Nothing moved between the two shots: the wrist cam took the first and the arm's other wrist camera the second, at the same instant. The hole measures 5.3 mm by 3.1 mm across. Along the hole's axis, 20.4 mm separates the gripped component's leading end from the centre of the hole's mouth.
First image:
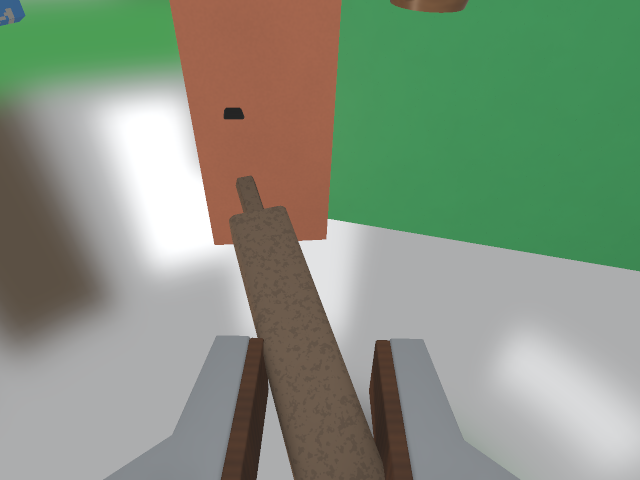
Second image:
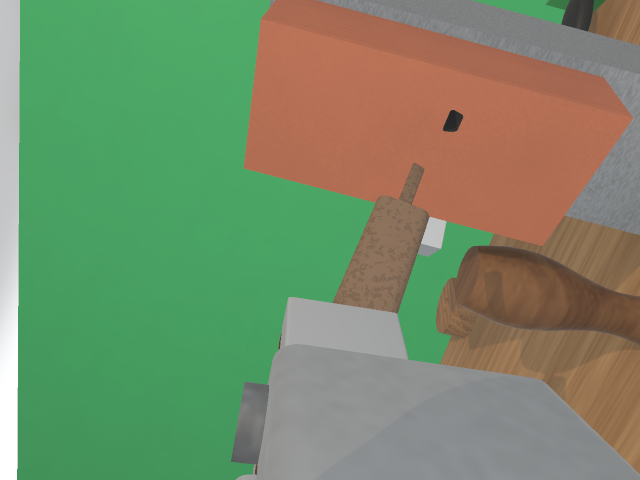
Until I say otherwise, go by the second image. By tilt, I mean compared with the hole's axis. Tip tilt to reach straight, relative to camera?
7° away from the camera.
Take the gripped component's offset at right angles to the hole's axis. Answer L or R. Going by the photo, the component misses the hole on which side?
L
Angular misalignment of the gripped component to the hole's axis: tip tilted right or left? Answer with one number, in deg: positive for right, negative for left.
+15
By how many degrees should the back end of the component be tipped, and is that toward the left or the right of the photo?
15°, toward the right.
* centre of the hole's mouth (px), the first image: (233, 113)
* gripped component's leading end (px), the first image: (244, 180)
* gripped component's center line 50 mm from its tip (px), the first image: (308, 381)
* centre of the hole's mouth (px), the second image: (453, 121)
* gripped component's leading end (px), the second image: (416, 172)
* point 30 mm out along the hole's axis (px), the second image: (462, 200)
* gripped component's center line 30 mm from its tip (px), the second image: (370, 293)
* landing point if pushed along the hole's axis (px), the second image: (416, 123)
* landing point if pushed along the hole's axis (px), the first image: (246, 139)
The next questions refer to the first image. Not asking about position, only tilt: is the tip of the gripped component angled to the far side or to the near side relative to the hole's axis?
near side
